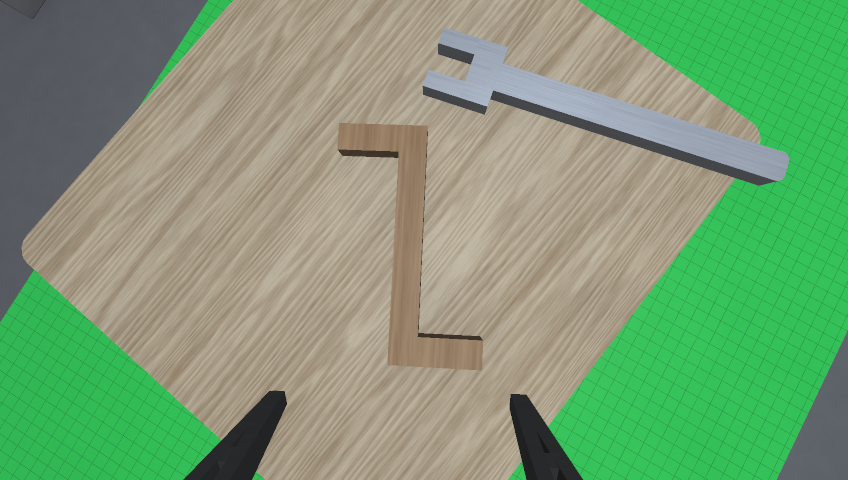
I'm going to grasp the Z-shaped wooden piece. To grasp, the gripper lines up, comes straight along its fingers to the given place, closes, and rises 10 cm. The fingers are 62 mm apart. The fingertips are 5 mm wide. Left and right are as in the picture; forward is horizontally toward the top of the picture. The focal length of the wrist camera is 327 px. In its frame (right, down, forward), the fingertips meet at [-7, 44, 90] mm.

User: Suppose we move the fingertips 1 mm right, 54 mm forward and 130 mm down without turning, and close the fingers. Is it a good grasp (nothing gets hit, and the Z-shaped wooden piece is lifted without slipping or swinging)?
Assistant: Yes
